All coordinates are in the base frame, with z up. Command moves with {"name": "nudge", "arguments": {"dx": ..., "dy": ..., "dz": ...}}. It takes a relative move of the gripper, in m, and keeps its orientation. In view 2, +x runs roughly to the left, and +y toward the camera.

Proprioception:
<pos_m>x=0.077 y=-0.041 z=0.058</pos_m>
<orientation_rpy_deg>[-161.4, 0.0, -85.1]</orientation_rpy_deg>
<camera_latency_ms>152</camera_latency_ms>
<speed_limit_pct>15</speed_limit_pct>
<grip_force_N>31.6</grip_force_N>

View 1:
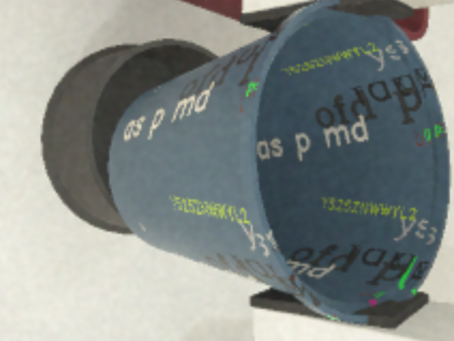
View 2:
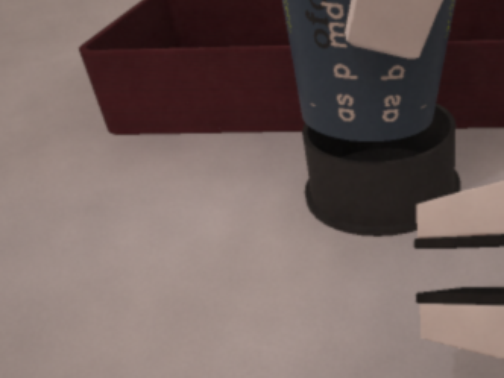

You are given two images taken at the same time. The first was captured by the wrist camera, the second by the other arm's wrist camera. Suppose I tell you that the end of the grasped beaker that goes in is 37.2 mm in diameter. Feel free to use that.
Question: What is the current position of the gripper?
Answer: x=0.077 y=-0.041 z=0.058
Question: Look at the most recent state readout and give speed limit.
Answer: 15%
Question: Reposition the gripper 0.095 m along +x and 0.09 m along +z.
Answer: {"name": "nudge", "arguments": {"dx": 0.095, "dy": 0.000, "dz": 0.090}}
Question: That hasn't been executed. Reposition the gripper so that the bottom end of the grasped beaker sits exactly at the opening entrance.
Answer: {"name": "nudge", "arguments": {"dx": -0.003, "dy": -0.007, "dz": -0.008}}
